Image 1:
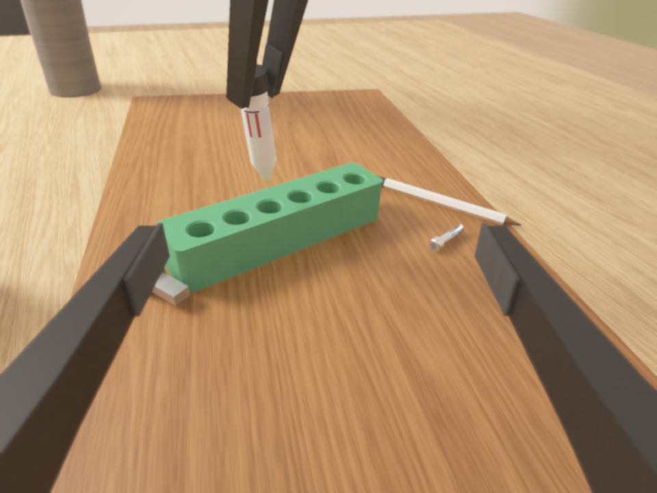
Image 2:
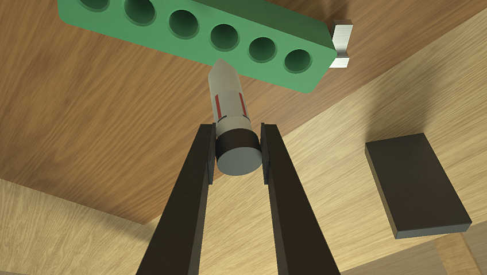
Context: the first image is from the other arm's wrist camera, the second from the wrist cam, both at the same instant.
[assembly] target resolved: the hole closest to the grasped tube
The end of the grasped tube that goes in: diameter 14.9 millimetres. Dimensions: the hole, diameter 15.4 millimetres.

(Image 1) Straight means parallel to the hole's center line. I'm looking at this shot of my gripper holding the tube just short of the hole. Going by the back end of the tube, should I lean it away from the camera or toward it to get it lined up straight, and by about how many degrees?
Away from the camera, 7°
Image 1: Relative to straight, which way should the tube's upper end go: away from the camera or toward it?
Its upper end should go away from the camera.
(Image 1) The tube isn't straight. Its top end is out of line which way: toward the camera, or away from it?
toward
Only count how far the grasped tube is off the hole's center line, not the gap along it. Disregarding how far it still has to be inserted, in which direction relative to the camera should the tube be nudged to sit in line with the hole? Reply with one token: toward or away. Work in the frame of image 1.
toward
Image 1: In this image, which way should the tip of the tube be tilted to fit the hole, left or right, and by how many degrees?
Left, 6 degrees
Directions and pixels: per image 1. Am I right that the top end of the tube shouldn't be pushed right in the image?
No
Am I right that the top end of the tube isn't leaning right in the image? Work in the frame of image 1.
Yes
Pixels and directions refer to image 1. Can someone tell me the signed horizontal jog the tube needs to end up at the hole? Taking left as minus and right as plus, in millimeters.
+1 mm
